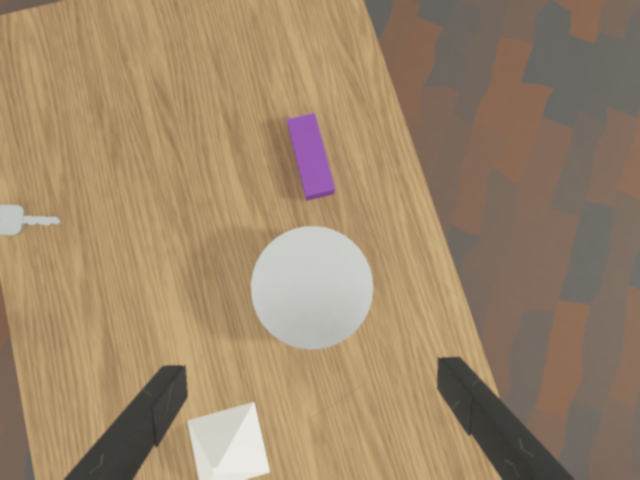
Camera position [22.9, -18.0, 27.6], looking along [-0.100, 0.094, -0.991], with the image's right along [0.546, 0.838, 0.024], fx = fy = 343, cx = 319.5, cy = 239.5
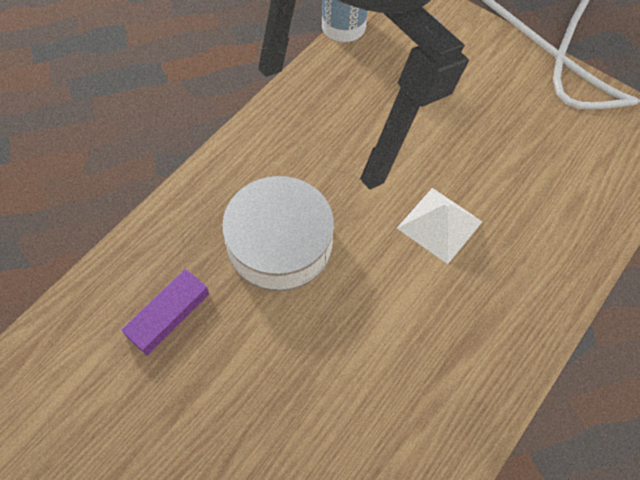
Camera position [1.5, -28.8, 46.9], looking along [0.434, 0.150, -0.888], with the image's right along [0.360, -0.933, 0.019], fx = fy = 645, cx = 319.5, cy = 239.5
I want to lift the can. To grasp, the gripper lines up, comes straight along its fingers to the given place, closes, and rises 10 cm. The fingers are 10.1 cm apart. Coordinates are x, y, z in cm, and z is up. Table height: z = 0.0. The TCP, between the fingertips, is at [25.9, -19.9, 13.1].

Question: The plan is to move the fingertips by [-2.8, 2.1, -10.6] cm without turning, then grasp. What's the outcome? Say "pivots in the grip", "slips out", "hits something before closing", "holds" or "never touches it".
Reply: holds

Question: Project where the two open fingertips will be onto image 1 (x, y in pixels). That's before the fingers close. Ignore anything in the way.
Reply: [245, 289] and [384, 286]

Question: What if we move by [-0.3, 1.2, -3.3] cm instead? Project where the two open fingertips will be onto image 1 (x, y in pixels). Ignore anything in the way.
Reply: [227, 343] and [428, 338]

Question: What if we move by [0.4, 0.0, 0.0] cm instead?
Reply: [192, 390] and [443, 382]
